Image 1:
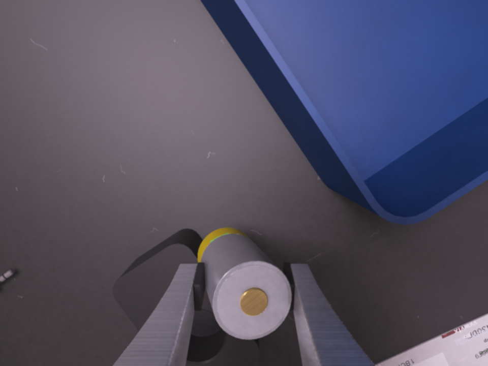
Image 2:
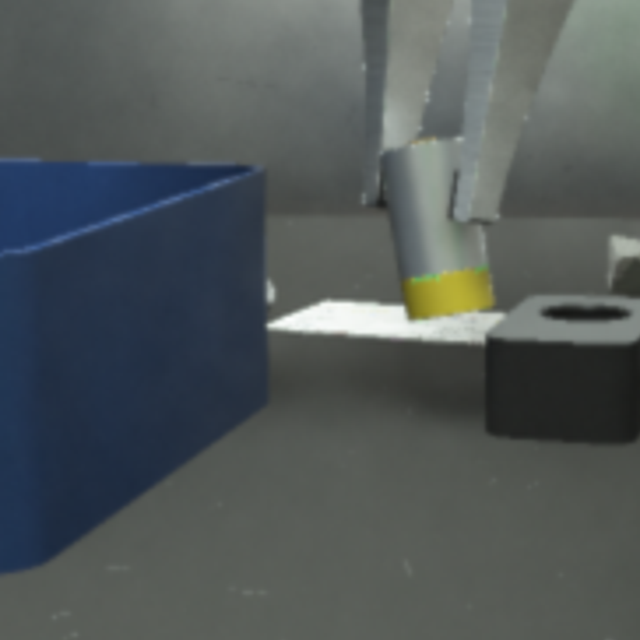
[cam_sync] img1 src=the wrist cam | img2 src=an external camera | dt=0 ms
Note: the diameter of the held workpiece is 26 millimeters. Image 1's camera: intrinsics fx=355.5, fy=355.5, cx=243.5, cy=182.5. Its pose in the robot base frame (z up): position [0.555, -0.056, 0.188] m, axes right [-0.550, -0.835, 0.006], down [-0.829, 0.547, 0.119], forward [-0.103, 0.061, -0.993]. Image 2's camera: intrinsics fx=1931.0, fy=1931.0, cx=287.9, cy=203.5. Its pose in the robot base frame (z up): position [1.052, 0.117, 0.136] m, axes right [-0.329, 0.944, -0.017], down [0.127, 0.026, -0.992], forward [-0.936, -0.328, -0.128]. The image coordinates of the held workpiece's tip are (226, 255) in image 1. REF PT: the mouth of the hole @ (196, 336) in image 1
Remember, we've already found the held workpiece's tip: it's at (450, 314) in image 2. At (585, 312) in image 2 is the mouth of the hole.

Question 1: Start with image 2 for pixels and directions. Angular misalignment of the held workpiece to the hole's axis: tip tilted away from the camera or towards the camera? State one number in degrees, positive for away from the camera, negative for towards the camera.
-8

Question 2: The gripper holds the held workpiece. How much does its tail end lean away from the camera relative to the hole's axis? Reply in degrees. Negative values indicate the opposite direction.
8

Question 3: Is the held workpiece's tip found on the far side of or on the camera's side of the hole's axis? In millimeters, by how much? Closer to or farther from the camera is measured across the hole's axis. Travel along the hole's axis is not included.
camera's side, 18.0 mm
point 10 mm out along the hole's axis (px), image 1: (193, 349)
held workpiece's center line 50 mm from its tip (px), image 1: (253, 301)
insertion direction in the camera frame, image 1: [-0.01, -0.12, 0.99]
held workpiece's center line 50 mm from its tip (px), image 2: (421, 144)
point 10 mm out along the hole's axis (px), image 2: (585, 279)
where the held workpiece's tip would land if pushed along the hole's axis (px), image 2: (451, 323)
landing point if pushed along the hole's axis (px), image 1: (226, 253)

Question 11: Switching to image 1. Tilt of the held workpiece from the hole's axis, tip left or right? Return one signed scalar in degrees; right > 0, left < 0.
-12

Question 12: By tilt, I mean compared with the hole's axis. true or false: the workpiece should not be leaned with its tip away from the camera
true

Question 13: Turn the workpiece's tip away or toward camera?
toward
